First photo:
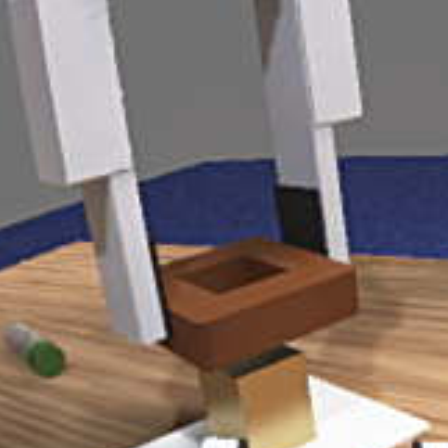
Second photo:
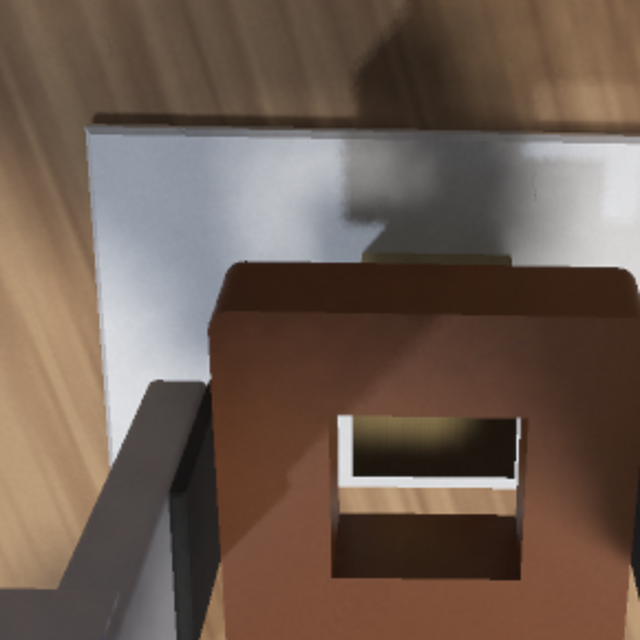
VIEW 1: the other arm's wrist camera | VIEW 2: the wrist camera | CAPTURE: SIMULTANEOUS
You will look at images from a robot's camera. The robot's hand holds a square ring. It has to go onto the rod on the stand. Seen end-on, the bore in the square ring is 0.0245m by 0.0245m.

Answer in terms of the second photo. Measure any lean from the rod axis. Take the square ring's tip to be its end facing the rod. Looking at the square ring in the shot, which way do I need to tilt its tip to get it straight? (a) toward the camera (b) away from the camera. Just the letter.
b
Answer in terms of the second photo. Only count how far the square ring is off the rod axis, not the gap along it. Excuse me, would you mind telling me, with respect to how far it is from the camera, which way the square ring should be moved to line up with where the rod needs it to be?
Farther from the camera
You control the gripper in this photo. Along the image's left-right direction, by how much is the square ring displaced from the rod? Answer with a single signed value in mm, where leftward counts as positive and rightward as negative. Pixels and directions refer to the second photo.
+0.8 mm
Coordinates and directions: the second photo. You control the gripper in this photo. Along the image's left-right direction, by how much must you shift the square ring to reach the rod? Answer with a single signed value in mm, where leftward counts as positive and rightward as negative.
-0.8 mm
